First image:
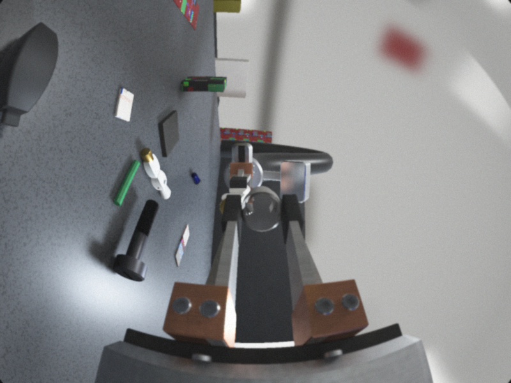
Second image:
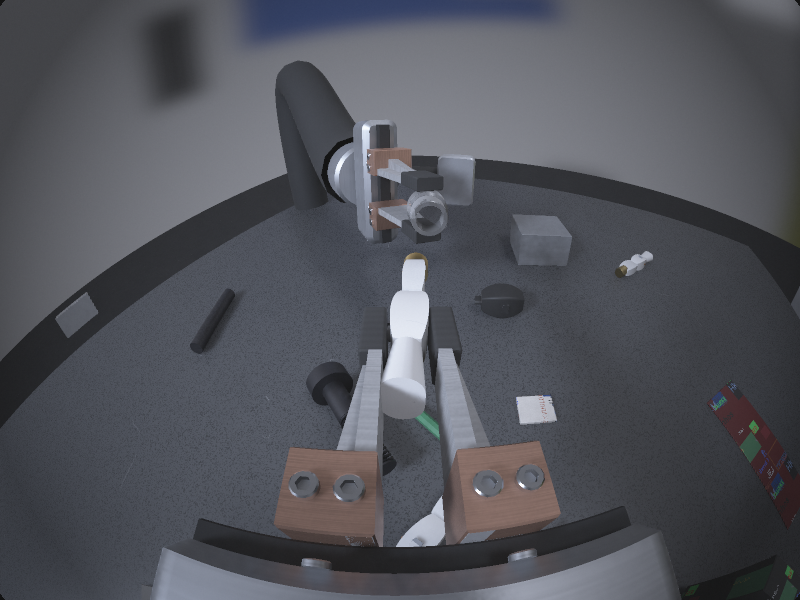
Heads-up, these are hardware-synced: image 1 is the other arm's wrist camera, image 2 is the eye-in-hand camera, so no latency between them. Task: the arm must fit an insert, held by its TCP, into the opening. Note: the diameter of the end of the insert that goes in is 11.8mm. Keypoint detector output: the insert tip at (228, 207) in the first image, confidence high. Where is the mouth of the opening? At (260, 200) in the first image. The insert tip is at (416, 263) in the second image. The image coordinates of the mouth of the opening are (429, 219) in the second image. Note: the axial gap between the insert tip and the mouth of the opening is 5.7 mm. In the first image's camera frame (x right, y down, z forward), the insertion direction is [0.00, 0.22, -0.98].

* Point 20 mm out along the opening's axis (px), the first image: (260, 193)
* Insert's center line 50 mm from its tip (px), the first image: (238, 195)
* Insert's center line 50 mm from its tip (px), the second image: (410, 319)
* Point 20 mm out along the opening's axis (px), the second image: (433, 233)
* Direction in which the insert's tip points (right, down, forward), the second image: [0.09, -0.50, 0.86]
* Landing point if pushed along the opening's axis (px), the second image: (415, 258)
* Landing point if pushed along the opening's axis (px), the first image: (227, 210)
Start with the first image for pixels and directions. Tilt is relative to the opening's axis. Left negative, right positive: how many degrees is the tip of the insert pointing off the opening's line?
-3°
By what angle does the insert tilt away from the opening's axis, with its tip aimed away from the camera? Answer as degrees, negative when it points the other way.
-4
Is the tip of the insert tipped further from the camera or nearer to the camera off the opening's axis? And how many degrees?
Nearer, 4°
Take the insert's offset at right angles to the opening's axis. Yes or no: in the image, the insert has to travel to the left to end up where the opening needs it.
No
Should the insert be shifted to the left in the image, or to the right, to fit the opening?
It should be shifted to the right.
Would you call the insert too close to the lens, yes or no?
No
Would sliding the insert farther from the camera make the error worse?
Yes
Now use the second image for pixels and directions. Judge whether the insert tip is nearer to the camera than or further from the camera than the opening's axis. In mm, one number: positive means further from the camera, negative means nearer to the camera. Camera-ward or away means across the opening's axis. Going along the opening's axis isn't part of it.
20
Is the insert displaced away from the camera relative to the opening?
Yes
